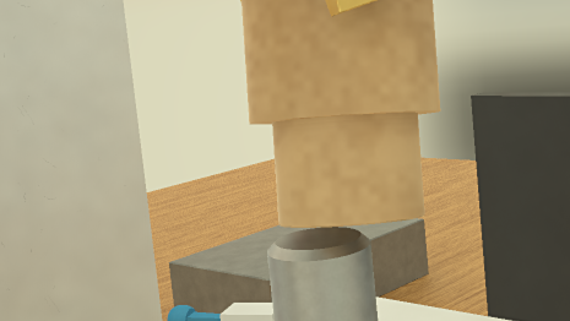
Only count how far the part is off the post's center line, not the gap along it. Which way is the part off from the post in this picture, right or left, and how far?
Right, 8 mm

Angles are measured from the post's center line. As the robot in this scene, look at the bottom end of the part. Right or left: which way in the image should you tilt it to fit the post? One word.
right

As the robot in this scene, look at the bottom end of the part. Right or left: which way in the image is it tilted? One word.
left

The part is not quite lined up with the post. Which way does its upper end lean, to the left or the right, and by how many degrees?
To the right, 1.8°

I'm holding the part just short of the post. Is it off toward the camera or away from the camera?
It's off away from the camera.

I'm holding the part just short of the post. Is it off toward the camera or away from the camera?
It's off away from the camera.

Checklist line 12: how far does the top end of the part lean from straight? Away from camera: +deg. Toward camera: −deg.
9.2°

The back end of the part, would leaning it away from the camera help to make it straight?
No
